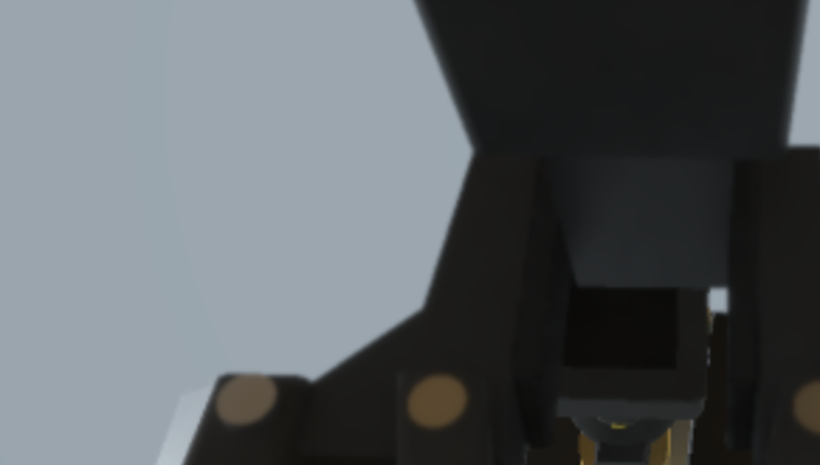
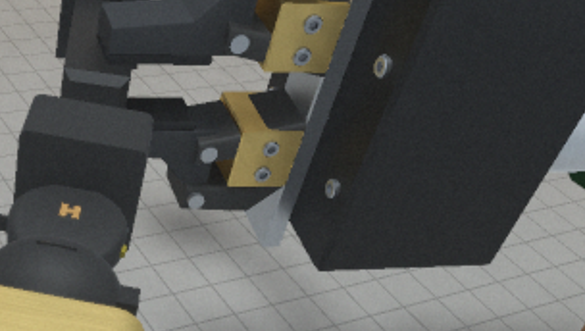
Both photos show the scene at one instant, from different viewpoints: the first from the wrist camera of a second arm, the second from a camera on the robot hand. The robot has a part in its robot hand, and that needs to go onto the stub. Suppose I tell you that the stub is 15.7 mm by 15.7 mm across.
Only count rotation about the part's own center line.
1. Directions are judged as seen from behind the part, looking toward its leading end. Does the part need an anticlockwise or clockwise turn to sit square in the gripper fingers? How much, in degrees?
5 degrees anticlockwise

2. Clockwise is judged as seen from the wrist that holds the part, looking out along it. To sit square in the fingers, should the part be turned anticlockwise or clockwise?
Anticlockwise

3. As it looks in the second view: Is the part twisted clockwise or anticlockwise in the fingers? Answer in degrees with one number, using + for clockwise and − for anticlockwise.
5
